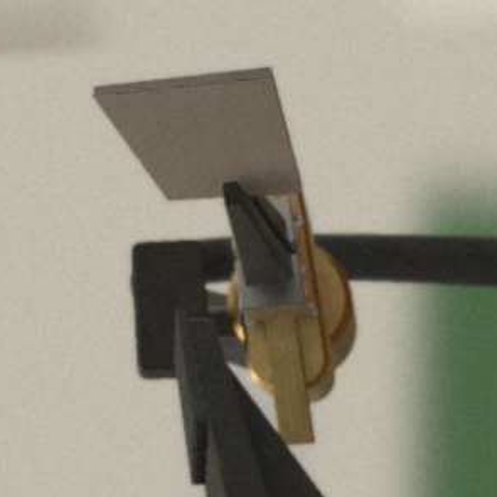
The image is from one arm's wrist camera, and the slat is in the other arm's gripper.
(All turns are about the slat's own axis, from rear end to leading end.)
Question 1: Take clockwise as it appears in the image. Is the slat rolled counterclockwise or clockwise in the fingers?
Clockwise
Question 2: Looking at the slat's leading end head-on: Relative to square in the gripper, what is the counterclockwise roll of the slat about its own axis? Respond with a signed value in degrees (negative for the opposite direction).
-7
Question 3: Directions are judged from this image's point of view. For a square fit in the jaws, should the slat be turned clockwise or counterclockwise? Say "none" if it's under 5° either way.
Counterclockwise
